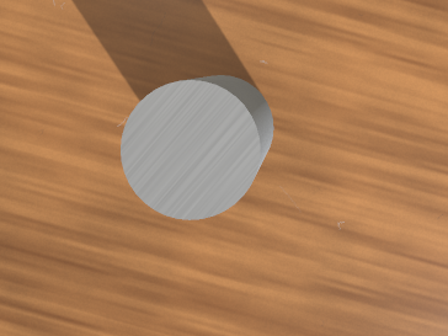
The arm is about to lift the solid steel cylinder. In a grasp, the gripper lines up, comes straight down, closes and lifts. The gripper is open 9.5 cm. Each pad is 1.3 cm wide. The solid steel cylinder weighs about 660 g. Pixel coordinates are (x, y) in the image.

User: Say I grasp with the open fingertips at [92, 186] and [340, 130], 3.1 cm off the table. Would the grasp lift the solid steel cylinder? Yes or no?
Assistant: Yes
